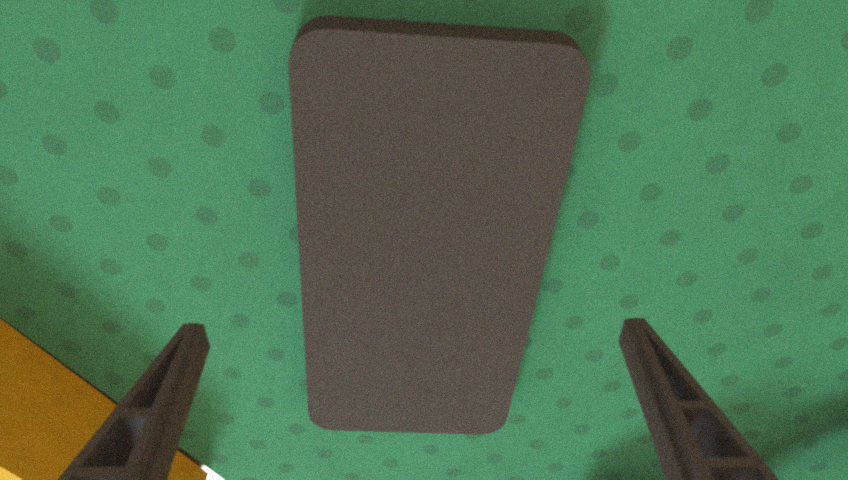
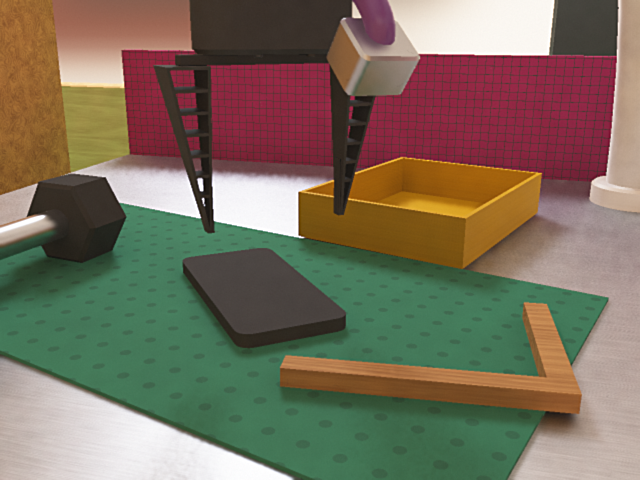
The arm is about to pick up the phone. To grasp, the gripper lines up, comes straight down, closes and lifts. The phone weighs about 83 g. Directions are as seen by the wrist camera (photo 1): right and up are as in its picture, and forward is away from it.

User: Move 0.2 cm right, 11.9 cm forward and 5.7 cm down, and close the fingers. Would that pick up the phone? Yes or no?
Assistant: No

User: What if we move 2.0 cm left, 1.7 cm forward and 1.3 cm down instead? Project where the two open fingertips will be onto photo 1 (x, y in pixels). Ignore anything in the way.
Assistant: (147, 380) and (516, 375)

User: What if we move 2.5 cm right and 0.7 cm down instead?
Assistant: (327, 368) and (739, 362)

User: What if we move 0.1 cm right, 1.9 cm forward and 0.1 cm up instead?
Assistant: (238, 320) and (599, 315)
